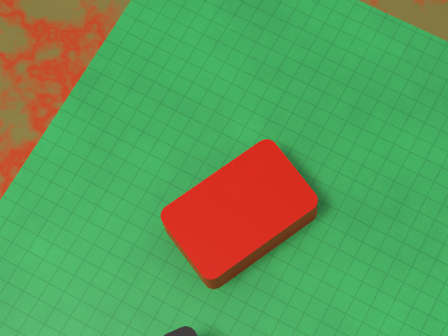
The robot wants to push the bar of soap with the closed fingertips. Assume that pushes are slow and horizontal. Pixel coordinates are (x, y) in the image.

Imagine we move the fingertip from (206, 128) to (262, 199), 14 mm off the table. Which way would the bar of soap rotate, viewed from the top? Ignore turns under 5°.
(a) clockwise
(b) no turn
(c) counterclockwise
a

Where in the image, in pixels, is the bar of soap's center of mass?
(240, 213)

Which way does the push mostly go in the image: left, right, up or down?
down
